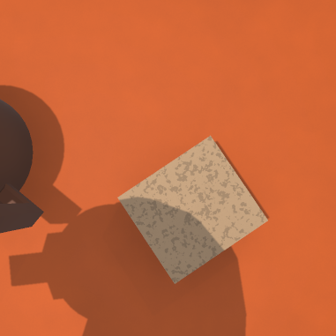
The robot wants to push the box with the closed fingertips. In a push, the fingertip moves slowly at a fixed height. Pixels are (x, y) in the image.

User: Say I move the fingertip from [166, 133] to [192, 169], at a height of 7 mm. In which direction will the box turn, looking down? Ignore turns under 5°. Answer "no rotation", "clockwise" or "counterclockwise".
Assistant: clockwise
